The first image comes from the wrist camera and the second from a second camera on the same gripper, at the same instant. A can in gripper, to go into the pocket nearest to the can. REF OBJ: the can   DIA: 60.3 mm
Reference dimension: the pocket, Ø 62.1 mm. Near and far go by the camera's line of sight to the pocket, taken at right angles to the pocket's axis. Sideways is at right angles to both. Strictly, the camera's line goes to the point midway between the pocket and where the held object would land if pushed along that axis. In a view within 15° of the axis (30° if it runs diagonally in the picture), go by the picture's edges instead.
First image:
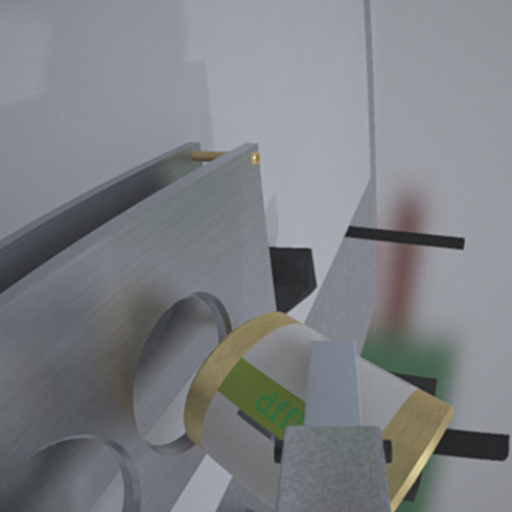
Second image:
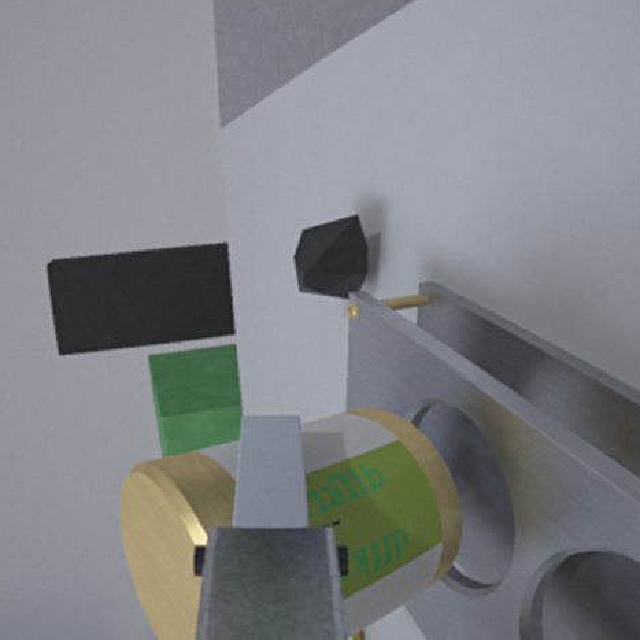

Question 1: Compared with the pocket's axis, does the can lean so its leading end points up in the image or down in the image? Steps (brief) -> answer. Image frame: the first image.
Leading end at (241, 379)
50 mm back along its center line: (353, 455)
If it were straight, that would be at (374, 409)
The difference has a component of 48.7 px down in the image
At about 2.88 px/mm, that's 48.7 / 2.88 = 16.9 mm
Its back end leans asin(16.9 / 50) = 20° that way, so its leading end points up in the image
Answer: Up
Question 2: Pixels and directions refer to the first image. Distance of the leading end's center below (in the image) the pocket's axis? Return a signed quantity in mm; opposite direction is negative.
-4.6
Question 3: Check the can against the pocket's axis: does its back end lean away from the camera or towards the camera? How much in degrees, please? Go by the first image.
4° towards
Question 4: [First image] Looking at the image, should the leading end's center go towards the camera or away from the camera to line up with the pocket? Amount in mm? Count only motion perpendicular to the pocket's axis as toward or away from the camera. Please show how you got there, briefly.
The first image: leading end at (241, 379), pocket at (191, 376)
The second image: leading end at (384, 500), pocket at (446, 500)
Let g be the gap along the axis, d the offset away from the first image's camera, and s the offset downward in the first image
s ≈ -4.6 mm
In the first image it looks 18.4 mm out along the axis: 0.85 g + 0.52 d + 0.01 s = 18.4
In the second image it looks -6.1 mm across the axis (down is positive): -0.98 d + 0.2 s = -6.1
Solving: g = 18.5 mm, d = 5.3 mm
Answer: 5.3 mm towards
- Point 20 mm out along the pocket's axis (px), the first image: (236, 390)
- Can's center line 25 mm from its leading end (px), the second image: (321, 529)
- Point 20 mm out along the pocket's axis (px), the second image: (389, 519)
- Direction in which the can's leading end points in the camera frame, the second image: [0.81, -0.03, 0.58]
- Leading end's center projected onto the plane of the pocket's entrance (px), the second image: (435, 484)
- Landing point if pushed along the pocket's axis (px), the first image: (201, 367)
